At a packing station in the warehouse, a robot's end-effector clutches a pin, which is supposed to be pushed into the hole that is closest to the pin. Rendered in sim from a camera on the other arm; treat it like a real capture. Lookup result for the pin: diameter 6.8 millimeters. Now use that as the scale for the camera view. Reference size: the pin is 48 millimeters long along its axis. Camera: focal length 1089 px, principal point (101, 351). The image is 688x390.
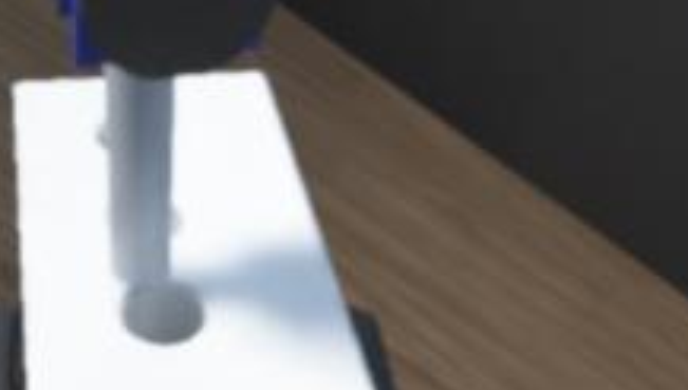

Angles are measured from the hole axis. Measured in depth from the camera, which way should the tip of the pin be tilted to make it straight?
Away from the camera
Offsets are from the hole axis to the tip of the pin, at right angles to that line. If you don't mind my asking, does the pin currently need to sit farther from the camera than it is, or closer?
closer
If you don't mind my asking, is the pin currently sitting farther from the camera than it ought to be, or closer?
farther
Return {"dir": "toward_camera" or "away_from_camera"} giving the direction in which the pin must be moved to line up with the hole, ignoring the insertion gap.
{"dir": "toward_camera"}
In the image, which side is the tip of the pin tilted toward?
Right
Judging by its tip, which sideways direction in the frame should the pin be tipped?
Left
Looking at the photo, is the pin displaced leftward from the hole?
Yes
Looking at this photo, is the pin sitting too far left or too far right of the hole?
It's sitting too far left.
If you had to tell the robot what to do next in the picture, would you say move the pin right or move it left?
I'd say move it right.
